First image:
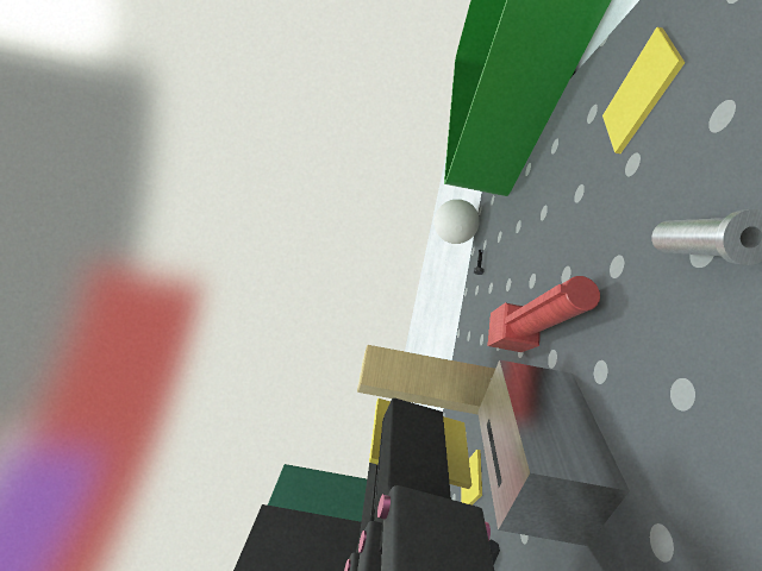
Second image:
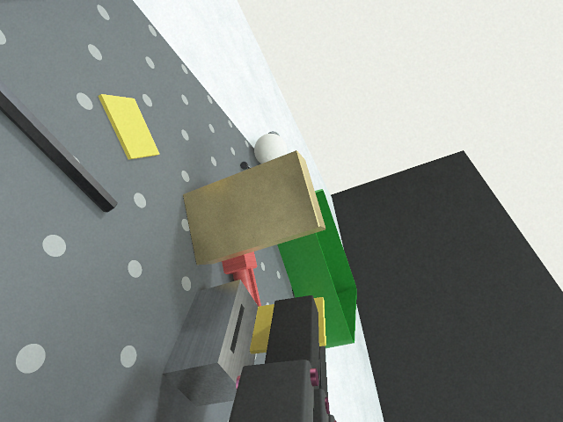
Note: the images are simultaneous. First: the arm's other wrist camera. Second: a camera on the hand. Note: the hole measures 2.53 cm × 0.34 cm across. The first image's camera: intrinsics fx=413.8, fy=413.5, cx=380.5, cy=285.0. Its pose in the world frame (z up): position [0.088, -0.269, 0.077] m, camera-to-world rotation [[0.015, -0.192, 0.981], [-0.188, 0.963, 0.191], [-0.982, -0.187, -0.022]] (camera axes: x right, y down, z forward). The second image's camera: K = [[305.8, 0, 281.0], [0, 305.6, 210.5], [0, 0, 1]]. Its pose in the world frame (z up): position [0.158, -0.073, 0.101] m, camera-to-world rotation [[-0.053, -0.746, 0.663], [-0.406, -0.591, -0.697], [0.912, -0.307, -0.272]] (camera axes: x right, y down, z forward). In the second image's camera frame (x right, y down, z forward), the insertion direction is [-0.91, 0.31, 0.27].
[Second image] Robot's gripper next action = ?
Tilt the held part's tail end 5° up in the image and 5° closer to the camera, pivoting on its leading end. Shift the held part 2.3 mm up in the image and 2.1 mm farther from the camera. Then push it straight in.
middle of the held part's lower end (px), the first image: [467, 453]
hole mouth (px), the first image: [493, 450]
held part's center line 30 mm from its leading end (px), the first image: [379, 429]
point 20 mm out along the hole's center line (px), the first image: [434, 439]
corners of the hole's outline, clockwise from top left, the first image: [489, 418], [502, 481], [498, 488], [486, 424]
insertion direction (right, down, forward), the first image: [0.98, 0.19, 0.02]
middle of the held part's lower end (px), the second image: [254, 328]
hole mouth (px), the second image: [237, 327]
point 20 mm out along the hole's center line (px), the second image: [276, 318]
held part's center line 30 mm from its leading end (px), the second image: [319, 320]
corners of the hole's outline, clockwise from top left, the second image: [241, 303], [244, 308], [233, 354], [230, 349]
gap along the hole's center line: 9.4 mm
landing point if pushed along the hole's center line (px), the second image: [236, 332]
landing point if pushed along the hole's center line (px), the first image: [495, 458]
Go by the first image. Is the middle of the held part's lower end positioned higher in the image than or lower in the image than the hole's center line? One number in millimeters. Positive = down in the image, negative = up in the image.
2.4
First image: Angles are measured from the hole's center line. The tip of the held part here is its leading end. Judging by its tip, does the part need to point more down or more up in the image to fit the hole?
up
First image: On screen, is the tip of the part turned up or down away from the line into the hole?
down
